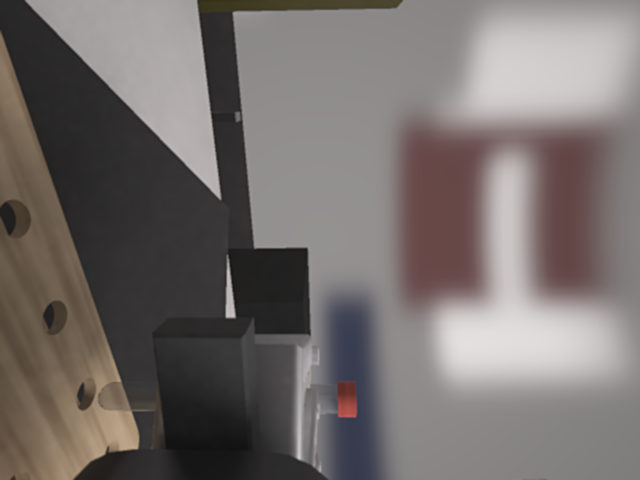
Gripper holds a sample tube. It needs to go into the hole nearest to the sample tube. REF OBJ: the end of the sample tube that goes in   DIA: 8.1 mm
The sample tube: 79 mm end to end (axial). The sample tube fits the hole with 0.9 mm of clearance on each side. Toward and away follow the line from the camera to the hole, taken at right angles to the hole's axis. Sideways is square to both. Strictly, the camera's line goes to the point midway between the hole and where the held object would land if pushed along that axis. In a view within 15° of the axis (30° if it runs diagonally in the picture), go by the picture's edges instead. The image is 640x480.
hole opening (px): (86, 394)
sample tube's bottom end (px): (100, 395)
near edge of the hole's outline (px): (77, 394)
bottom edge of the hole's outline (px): (83, 410)
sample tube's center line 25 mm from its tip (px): (180, 396)
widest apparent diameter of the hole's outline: 34 px
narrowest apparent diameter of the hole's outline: 18 px
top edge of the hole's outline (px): (90, 377)
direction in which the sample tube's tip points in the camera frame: [-1.00, 0.00, 0.04]
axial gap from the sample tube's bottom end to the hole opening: 8.4 mm
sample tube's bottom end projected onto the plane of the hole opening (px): (74, 396)
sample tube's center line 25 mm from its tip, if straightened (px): (181, 394)

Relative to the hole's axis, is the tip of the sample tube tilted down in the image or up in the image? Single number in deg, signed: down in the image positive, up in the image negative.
-1

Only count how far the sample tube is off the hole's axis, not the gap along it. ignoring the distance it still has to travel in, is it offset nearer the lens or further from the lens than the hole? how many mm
nearer the lens, 6.2 mm

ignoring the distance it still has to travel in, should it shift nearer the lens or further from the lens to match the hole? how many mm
further from the lens, 6.2 mm

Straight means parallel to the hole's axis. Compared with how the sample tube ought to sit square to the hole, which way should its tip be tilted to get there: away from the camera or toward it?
Toward it

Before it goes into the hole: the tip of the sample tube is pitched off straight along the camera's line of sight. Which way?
Away from the lens
